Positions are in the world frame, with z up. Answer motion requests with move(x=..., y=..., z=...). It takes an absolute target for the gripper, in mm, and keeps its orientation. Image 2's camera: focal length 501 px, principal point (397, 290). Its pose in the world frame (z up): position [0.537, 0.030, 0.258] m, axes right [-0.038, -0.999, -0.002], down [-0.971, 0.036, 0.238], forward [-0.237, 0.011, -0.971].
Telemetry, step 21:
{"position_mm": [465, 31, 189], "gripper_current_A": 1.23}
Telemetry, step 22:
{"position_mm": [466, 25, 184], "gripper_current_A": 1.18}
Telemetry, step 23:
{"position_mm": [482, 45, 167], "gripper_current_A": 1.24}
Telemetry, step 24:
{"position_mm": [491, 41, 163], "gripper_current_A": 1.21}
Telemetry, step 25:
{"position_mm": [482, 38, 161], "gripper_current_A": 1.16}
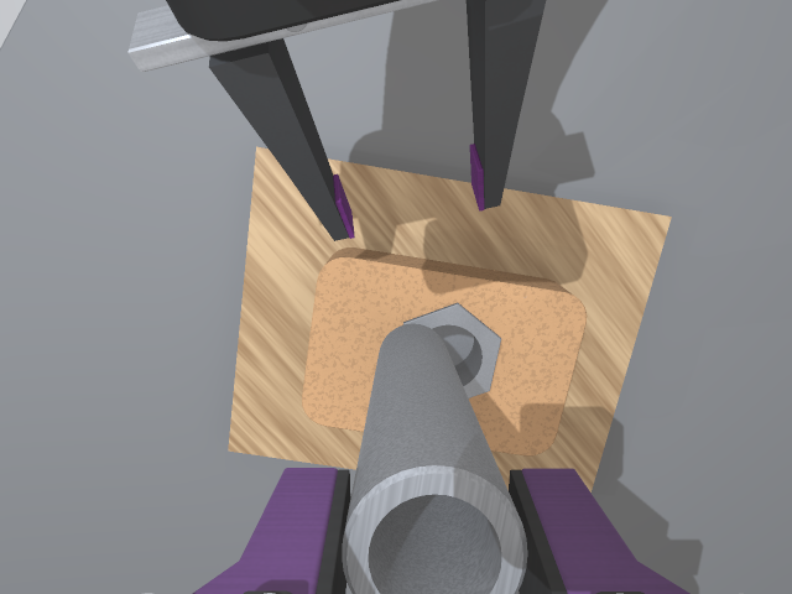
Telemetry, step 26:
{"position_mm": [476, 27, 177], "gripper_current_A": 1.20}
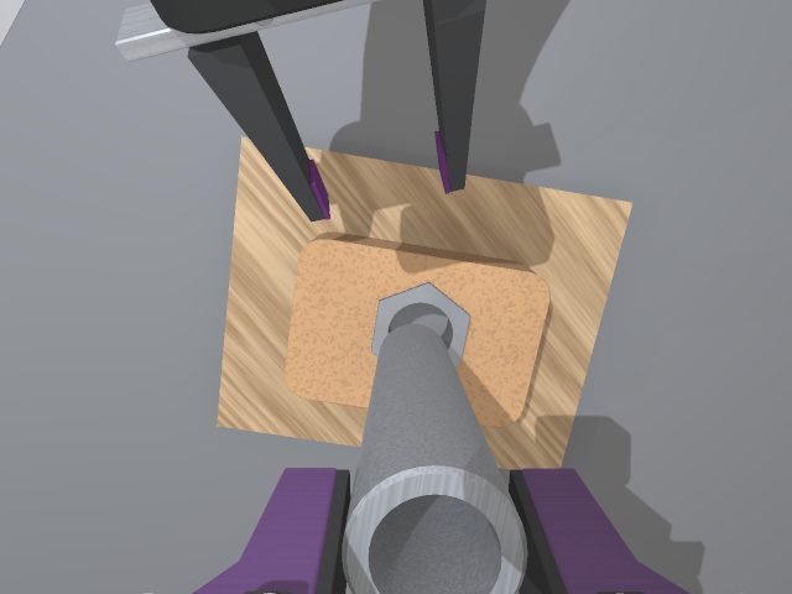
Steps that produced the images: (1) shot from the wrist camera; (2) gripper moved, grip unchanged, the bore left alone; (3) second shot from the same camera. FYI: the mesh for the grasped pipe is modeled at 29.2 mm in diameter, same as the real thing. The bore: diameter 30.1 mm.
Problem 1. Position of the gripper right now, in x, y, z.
[476, 27, 177]
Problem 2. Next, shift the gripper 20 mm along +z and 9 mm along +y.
move(x=476, y=36, z=197)
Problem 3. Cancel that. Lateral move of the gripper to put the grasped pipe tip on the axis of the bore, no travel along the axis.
move(x=479, y=23, z=177)
